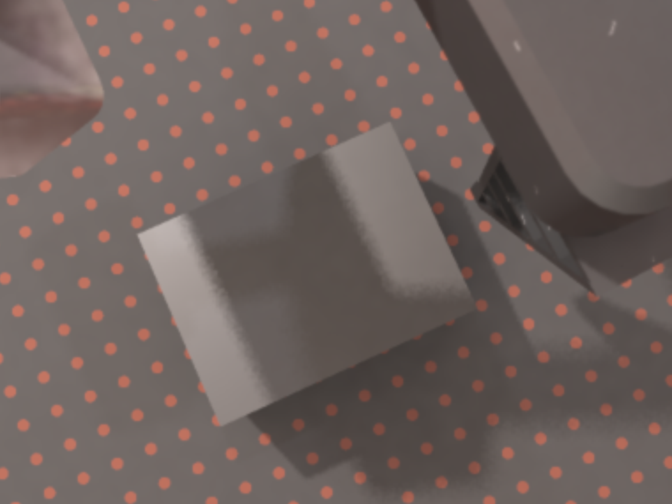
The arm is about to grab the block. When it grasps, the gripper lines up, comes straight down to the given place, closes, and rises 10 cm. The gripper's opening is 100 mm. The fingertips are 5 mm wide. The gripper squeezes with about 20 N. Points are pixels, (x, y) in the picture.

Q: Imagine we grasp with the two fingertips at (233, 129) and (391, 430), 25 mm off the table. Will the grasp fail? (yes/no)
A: no
